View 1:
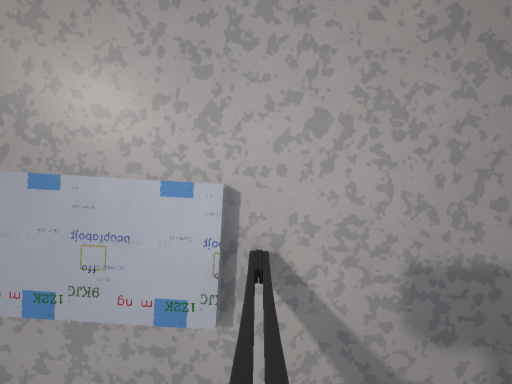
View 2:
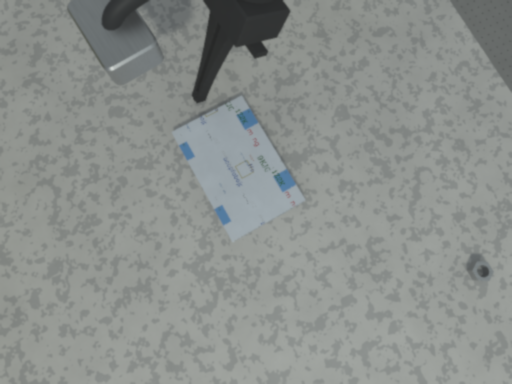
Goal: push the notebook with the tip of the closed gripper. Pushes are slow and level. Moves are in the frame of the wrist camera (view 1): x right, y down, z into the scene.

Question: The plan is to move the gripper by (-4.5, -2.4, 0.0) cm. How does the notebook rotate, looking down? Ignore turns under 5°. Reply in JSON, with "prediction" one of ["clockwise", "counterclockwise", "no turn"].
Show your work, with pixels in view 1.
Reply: The push goes from (258, 256) to (187, 218).
In view 1, it goes mostly left.
The center of mass is at (112, 247).
The push's line passes above the center of mass.
Pushing left, above the center of mass, turns it counterclockwise.
Answer: {"prediction": "counterclockwise"}

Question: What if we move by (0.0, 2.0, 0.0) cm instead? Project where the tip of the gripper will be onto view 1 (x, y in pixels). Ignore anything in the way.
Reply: (258, 288)
